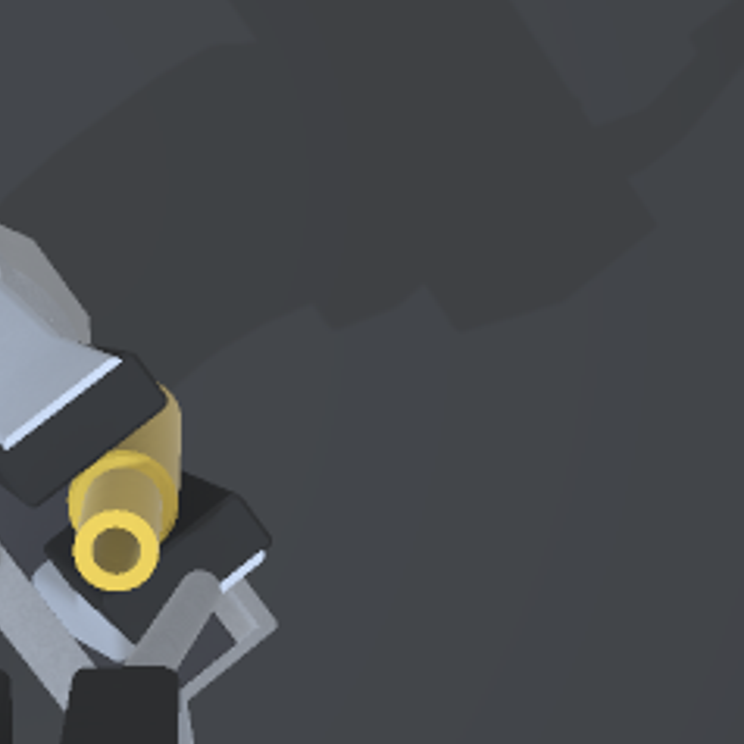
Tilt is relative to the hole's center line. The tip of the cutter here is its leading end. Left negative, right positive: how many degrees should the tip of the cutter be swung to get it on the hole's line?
-12°
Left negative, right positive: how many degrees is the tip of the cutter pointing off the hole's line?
12°
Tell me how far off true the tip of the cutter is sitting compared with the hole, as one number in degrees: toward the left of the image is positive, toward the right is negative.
-12°
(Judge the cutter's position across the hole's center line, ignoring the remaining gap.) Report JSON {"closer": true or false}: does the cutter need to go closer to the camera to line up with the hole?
{"closer": false}
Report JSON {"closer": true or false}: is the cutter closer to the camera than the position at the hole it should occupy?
{"closer": true}
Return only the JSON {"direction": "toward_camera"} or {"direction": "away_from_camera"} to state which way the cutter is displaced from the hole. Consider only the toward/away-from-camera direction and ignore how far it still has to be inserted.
{"direction": "toward_camera"}
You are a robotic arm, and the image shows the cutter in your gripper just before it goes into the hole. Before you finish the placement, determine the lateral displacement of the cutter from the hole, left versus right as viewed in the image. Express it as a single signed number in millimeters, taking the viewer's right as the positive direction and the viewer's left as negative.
+7 mm
